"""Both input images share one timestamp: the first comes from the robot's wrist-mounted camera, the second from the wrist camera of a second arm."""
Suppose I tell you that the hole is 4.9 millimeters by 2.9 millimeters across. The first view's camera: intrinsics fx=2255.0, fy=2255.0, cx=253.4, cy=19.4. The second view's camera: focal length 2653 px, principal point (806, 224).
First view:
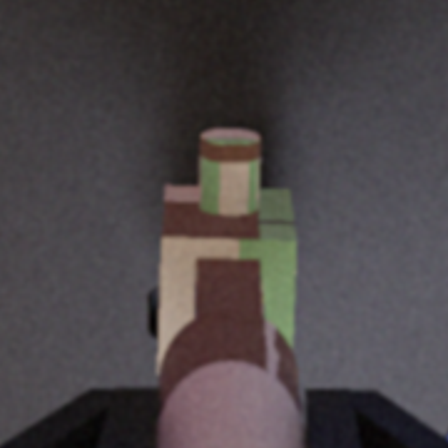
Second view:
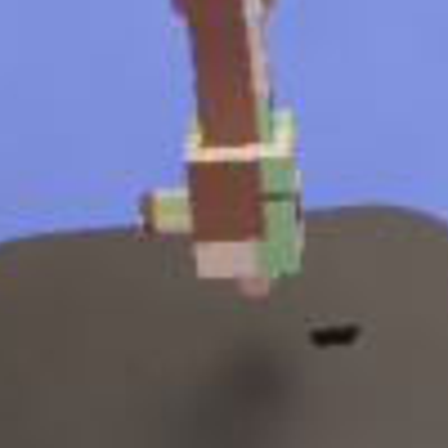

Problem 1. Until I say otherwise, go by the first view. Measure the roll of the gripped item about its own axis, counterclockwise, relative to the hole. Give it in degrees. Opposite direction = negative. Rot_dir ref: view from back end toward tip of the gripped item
-2

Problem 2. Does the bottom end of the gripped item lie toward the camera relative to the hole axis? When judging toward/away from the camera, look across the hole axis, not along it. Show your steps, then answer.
The first view: tip at (225, 233), hole at (167, 313)
The second view: tip at (255, 290), hole at (334, 336)
Let g be the gap along the axis, d the offset away from the first view's camera, and s the offset to the right in the first view
s ≈ 3.5 mm
In the first view it looks -6.7 mm out along the axis: 0.31 g + 0.95 d - 0.03 s = -6.7
In the second view it looks 5.5 mm out along the axis: 0.82 g - 0.1 d + 0.57 s = 5.5
Solving: g = 3.3 mm, d = -8.0 mm
Answer: yes

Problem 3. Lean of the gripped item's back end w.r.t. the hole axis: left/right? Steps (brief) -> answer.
Tip at (225, 233)
30 mm back along its center line: (228, 369)
If it were straight, that would be at (210, 363)
The difference has a component of 18.7 px right
At about 15.8 px/mm, that's 18.7 / 15.8 = 1.2 mm
Its back end leans asin(1.2 / 30) = 2° that way, so its tip points left
Answer: right

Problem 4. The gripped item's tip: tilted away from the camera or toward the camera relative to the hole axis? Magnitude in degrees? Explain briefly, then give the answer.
If it were straight, the gripped item would be seen about 16° from end-on
It's seen about 17° from end-on
Its back end leans 17 - 16 = 1° away from the camera, so its tip points toward the camera
Answer: toward, 1°

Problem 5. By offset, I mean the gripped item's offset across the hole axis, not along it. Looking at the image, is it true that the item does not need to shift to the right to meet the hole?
Yes

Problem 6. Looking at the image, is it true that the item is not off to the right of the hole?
No

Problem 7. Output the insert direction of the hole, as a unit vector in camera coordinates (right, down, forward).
[0.02, -0.18, 0.98]

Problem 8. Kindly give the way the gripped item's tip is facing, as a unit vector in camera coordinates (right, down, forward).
[-0.02, -0.19, 0.98]

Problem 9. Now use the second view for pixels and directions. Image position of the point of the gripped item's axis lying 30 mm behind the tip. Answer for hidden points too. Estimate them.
(226, 24)

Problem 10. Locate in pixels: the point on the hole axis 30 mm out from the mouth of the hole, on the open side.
(306, 77)

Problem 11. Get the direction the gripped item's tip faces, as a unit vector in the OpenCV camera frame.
[-0.01, 0.86, 0.52]

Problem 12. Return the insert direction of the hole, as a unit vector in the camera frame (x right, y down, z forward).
[-0.01, 0.84, 0.55]

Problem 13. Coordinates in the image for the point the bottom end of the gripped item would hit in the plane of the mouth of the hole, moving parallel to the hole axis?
(258, 317)

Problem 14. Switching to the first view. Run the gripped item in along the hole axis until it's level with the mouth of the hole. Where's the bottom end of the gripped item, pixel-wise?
(226, 222)

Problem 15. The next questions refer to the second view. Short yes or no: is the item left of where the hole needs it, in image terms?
Yes

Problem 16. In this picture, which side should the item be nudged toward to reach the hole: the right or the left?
It should be nudged toward the right.

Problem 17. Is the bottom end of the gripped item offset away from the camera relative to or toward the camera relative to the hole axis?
away

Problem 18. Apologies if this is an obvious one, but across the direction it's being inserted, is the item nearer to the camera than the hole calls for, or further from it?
further
